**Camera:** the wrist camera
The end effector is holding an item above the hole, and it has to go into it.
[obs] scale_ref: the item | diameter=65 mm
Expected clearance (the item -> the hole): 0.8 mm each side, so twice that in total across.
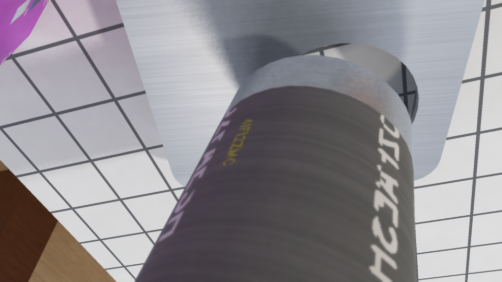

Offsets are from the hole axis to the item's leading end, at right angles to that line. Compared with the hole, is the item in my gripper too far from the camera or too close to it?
It's too close to the camera.
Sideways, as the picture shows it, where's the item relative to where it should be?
Too far left
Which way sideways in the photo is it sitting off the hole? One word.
left
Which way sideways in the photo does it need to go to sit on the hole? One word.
right
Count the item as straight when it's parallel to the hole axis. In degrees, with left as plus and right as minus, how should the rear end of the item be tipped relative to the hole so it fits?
-14°
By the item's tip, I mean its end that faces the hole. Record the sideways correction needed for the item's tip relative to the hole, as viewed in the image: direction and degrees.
Left, 14°
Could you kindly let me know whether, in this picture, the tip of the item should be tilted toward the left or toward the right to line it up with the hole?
The tip should be tilted toward the left.
